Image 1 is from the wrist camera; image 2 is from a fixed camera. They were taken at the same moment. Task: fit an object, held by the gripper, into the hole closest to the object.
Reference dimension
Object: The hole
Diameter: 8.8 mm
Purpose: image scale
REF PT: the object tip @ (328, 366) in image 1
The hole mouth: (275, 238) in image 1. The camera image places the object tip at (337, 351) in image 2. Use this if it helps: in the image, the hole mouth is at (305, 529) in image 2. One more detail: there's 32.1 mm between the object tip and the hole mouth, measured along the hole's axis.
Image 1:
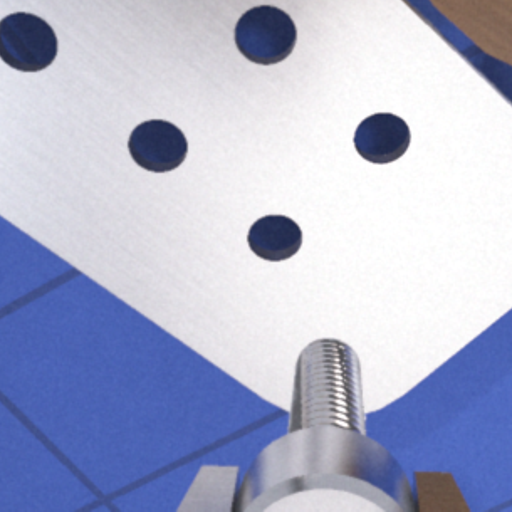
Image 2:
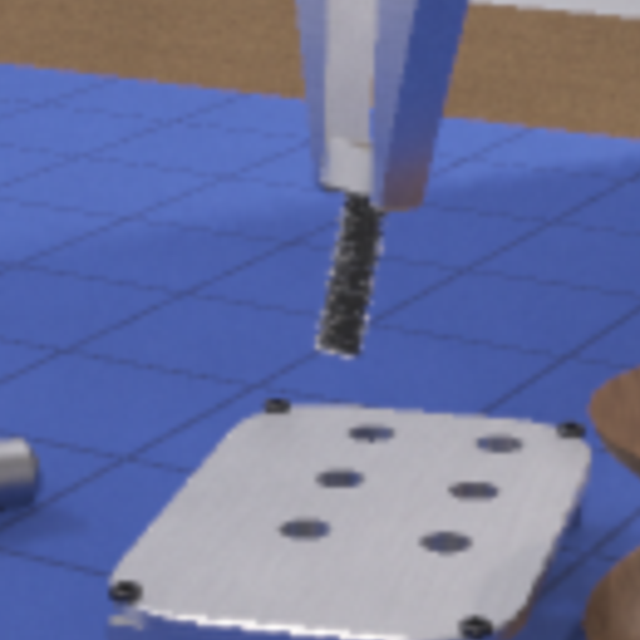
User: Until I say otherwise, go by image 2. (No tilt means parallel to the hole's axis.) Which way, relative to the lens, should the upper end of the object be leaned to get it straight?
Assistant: Toward the lens
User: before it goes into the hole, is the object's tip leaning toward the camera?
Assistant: yes
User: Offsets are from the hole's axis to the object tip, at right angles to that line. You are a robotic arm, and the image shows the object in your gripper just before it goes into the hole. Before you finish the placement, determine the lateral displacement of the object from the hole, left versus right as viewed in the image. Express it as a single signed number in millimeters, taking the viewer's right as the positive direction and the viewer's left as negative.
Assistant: +5 mm
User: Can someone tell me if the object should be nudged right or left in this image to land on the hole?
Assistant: It should be nudged left.
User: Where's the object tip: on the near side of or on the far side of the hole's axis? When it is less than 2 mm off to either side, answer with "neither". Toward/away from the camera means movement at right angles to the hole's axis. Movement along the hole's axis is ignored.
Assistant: near side
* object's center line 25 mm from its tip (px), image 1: (325, 500)
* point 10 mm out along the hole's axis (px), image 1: (274, 275)
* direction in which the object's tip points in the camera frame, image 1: [0.02, -0.15, 0.99]
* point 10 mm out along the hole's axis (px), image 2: (304, 472)
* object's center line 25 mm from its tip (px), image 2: (367, 196)
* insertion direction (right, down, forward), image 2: [0.01, 0.96, 0.29]
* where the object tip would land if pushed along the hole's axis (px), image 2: (338, 540)
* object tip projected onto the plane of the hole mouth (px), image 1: (317, 223)
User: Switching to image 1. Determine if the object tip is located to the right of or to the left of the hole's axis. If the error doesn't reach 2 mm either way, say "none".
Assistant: right
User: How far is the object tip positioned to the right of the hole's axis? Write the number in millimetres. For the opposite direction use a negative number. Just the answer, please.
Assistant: 7
